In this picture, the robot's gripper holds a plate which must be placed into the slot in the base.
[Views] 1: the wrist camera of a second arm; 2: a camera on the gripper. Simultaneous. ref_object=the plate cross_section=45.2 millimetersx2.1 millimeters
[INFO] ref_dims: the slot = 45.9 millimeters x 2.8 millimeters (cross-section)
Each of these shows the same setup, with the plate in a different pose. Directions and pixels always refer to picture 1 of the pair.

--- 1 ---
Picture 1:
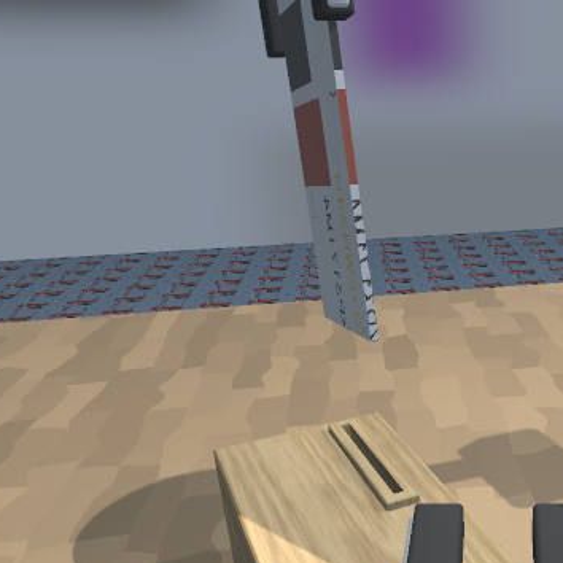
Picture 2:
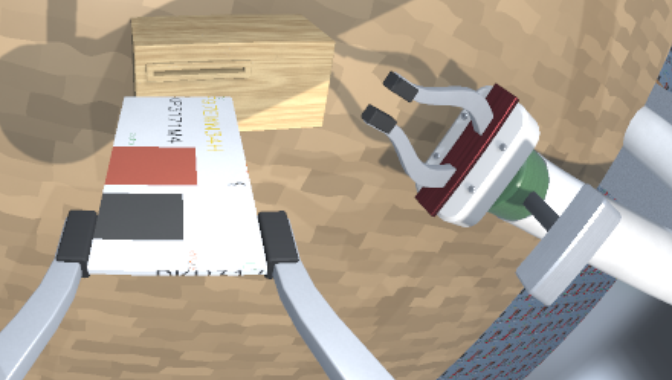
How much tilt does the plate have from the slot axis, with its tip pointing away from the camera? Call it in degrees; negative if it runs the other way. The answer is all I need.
-7
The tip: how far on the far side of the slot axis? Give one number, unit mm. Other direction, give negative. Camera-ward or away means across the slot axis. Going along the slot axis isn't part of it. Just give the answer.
14.9
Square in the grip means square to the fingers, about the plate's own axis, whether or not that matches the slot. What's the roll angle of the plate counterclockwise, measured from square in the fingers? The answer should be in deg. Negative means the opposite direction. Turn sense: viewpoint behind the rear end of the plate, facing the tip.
0
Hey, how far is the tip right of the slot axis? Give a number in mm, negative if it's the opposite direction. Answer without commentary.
-2.1
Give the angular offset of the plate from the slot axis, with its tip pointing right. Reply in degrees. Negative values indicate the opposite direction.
2
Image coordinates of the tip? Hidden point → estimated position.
(349, 328)
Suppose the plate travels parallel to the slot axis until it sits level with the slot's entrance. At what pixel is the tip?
(359, 432)

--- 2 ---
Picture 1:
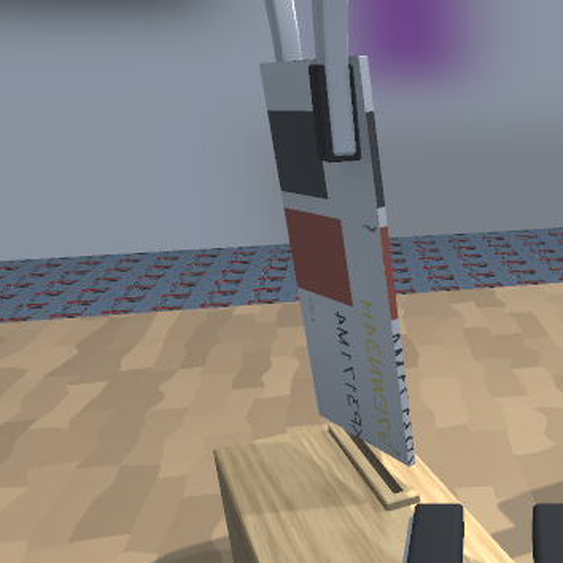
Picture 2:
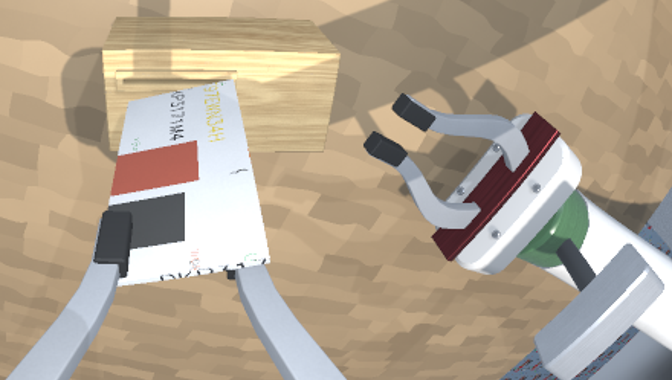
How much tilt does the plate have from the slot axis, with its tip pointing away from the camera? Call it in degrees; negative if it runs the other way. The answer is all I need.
0
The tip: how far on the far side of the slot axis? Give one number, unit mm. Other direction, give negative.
-2.3
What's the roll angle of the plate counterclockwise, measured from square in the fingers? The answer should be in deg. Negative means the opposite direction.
14
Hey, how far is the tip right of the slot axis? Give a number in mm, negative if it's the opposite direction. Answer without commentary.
-1.1
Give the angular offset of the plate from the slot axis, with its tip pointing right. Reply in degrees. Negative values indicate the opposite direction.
2
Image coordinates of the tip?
(363, 437)
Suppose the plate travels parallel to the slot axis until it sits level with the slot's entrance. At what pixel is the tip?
(366, 459)
